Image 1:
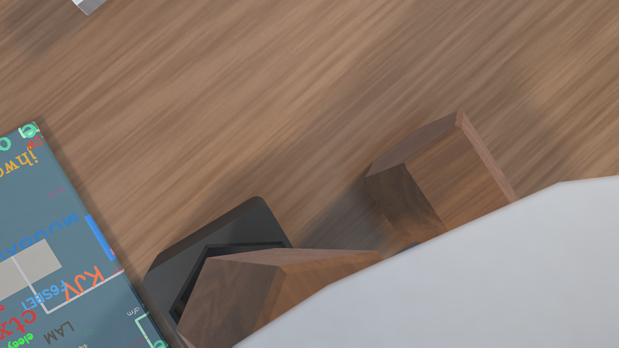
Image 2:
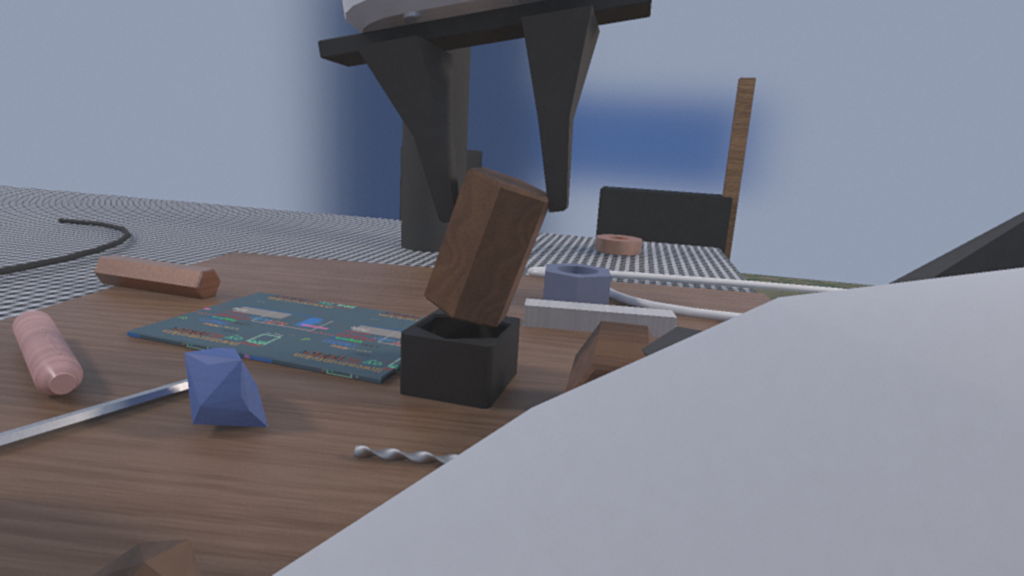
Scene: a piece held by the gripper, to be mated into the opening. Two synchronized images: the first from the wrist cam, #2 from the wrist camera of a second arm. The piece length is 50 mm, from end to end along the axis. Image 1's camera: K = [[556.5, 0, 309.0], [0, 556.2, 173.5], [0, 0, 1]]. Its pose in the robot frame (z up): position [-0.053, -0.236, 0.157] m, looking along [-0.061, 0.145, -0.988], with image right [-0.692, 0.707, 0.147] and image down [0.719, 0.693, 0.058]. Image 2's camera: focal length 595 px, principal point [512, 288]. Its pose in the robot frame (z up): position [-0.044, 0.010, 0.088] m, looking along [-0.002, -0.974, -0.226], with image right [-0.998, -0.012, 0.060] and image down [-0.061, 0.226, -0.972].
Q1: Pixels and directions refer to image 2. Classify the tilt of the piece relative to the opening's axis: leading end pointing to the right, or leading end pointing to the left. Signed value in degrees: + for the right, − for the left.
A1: -17
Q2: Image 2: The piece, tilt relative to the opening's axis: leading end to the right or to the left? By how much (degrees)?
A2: 17° left
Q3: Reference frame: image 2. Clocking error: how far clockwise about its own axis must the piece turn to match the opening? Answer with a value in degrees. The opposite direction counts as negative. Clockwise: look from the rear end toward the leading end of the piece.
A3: +4
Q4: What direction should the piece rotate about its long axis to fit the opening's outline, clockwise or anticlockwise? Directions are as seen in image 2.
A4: Clockwise
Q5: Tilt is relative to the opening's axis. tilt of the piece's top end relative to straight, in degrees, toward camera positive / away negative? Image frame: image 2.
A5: +5°
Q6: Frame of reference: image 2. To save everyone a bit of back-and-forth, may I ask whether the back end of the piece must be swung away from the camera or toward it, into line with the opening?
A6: Away
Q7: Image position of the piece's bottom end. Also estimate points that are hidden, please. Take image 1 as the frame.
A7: [247, 315]
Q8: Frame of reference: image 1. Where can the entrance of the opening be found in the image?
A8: [245, 307]
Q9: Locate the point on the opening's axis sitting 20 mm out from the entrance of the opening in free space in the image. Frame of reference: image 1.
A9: [249, 336]
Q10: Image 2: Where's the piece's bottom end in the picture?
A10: [465, 308]
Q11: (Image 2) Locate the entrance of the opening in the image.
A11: [463, 325]
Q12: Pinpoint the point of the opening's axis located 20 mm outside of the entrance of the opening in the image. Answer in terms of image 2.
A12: [466, 273]
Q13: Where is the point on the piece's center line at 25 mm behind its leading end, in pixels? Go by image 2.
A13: [488, 246]
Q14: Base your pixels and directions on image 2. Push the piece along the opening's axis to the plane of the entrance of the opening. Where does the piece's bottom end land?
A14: [464, 325]
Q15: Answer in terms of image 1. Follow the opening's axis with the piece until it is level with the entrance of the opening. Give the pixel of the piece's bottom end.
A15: [246, 306]
